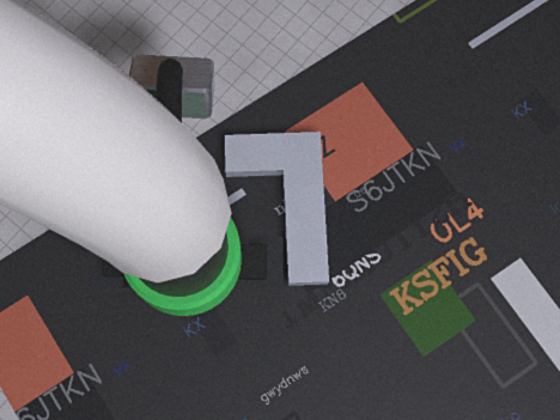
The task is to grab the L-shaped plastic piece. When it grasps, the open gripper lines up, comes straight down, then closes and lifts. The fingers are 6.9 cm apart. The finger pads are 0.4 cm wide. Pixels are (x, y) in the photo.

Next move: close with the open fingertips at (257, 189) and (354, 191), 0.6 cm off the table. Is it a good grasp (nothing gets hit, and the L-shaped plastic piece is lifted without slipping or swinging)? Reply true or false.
true
